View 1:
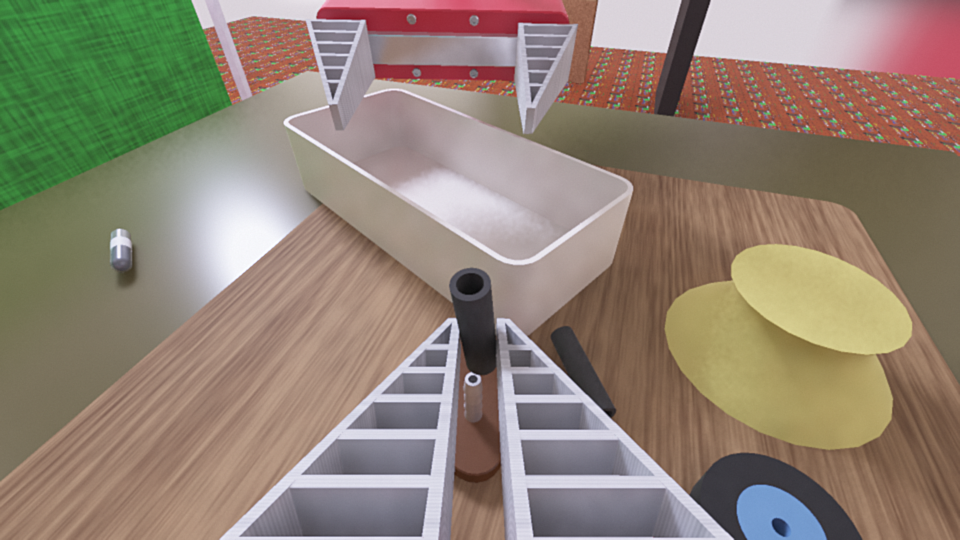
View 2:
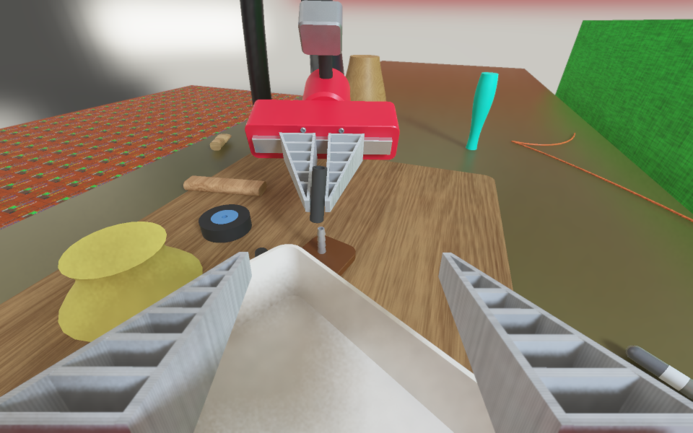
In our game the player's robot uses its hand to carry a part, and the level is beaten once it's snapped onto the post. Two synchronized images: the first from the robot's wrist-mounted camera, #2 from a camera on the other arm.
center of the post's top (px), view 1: [472, 379]
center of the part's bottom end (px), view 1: [481, 360]
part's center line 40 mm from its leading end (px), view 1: [470, 288]
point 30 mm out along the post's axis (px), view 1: [472, 321]
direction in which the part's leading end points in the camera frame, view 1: [0.08, 0.64, 0.76]
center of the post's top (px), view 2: [320, 228]
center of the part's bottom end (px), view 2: [316, 220]
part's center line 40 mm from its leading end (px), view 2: [319, 170]
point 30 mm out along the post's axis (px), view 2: [319, 195]
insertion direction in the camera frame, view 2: [-0.02, 0.84, 0.55]
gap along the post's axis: 9 mm
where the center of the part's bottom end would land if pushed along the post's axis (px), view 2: [317, 229]
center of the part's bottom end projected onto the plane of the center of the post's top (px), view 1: [481, 375]

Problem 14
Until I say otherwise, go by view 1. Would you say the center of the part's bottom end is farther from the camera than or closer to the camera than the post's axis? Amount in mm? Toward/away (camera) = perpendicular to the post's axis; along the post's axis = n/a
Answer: farther, 1 mm

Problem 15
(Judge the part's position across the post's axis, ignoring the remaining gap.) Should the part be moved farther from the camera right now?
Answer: No

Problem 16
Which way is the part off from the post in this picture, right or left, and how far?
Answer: Right, 3 mm

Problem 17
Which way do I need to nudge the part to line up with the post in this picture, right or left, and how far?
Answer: Left, 3 mm

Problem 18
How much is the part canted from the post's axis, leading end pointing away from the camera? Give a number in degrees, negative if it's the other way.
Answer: 8

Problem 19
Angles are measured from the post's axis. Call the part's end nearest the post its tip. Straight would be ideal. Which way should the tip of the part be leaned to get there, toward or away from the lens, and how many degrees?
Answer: Toward the lens, 8°

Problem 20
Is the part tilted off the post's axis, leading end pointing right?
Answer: yes

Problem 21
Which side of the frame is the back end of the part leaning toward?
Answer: Left

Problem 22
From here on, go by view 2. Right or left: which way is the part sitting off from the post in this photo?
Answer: left
